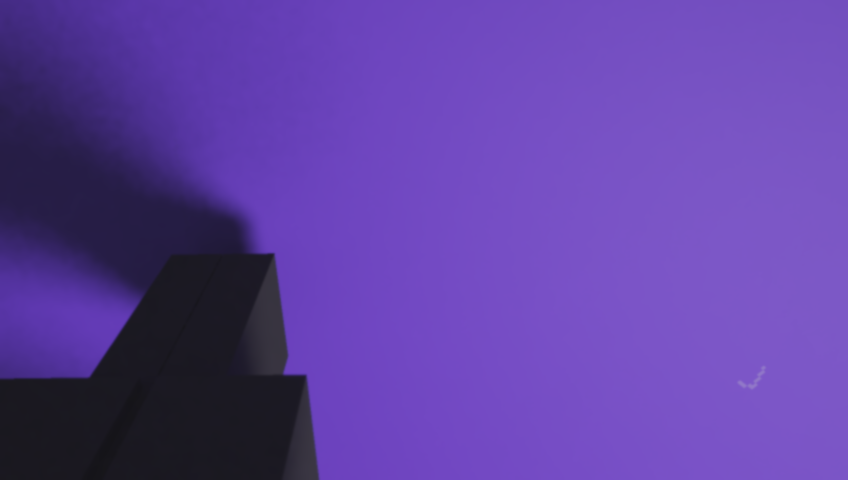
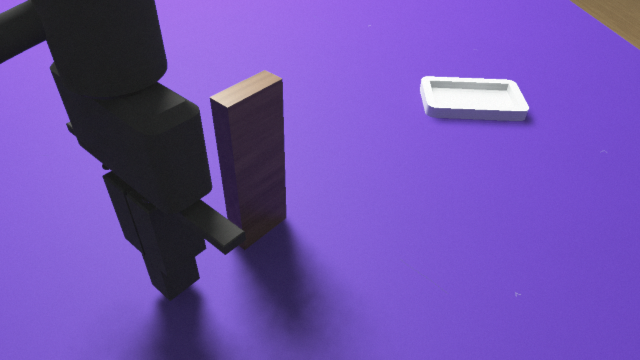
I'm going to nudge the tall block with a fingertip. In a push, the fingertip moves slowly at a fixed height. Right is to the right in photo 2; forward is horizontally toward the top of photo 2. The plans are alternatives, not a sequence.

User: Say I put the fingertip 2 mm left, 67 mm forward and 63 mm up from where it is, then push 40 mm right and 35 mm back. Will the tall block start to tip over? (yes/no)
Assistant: yes

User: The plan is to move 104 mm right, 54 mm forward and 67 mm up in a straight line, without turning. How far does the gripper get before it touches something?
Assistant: About 45 mm

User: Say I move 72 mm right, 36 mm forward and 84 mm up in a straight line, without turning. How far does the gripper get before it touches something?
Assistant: About 57 mm
